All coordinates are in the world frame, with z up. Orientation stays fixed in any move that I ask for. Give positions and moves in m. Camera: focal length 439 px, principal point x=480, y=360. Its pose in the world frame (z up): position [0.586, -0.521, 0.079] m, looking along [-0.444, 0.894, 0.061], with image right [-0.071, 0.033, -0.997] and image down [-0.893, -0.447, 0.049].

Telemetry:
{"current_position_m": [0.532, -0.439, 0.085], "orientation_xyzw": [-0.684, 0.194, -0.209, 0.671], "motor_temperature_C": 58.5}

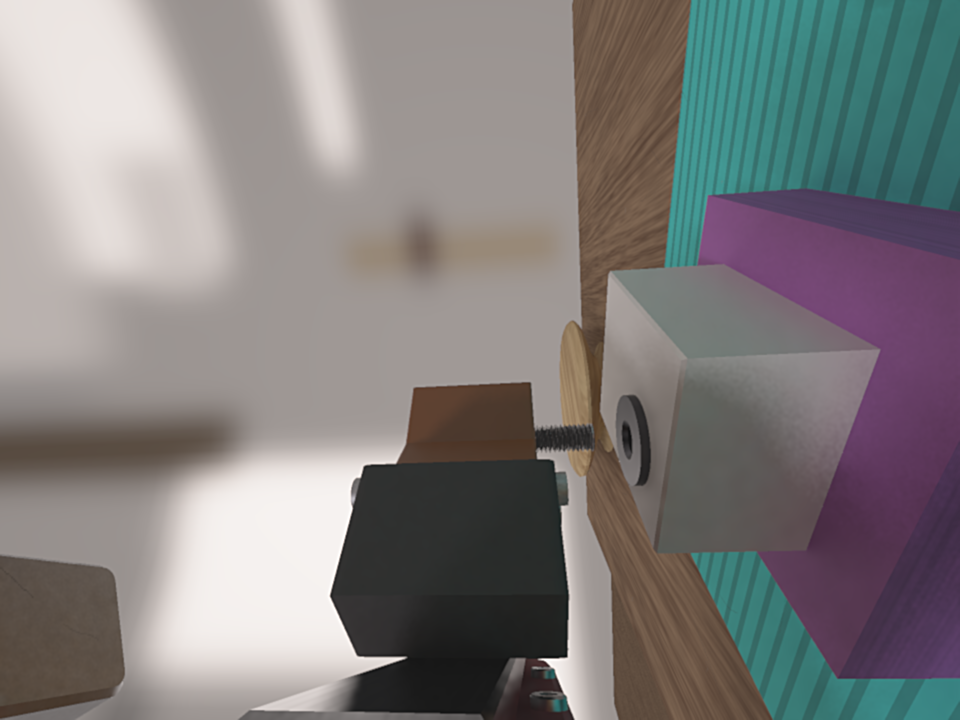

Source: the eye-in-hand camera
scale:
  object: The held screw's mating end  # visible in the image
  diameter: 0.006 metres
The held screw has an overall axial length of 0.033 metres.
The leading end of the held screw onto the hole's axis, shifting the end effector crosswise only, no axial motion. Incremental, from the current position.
[-0.001, 0.000, 0.000]
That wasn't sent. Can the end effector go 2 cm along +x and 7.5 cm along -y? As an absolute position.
[0.552, -0.514, 0.085]
